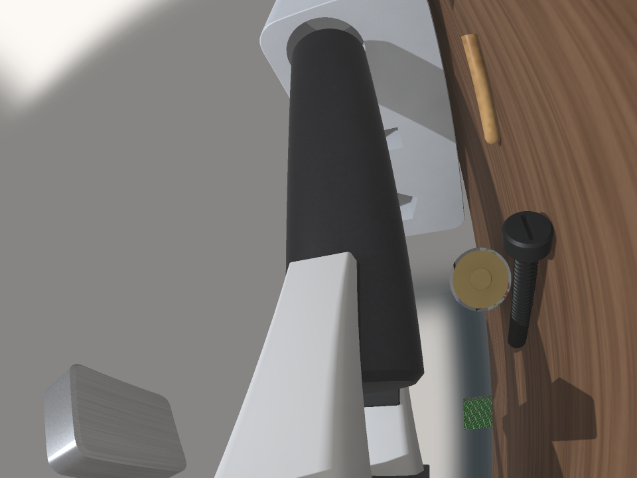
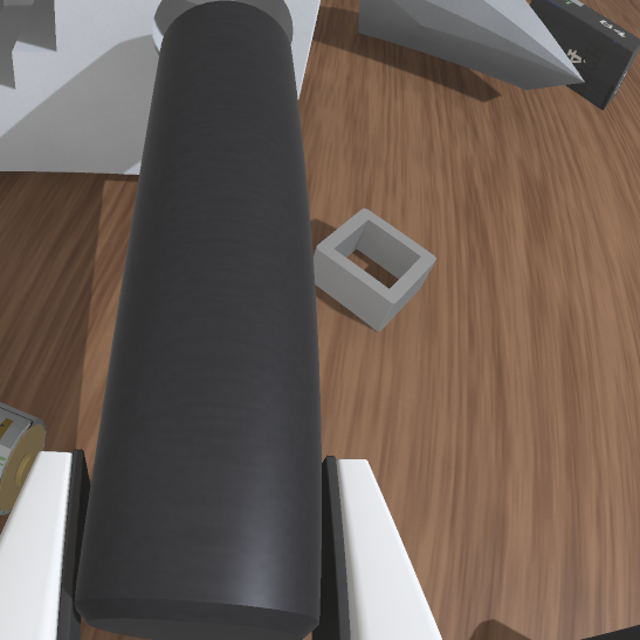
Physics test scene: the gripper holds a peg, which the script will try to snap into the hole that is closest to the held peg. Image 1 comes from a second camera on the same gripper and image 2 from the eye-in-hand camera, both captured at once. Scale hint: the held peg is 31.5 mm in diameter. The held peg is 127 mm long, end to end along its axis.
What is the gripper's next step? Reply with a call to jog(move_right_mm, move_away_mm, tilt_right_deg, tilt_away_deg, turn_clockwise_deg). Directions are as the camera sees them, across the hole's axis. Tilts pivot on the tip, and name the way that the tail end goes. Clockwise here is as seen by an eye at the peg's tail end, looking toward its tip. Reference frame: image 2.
jog(0.0, -1.9, 5, -3, 0)
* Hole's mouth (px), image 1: [325, 52]
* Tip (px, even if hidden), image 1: [328, 58]
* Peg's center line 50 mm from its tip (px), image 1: [336, 137]
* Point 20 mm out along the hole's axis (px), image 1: [323, 75]
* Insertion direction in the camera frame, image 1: [0.06, -0.85, 0.53]
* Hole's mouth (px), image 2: [223, 33]
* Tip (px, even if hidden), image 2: [226, 53]
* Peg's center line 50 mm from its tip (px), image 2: [222, 192]
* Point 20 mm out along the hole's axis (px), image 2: [228, 70]
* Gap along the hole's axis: 8 mm
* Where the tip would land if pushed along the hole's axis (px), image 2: [224, 39]
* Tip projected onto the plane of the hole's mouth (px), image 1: [329, 50]
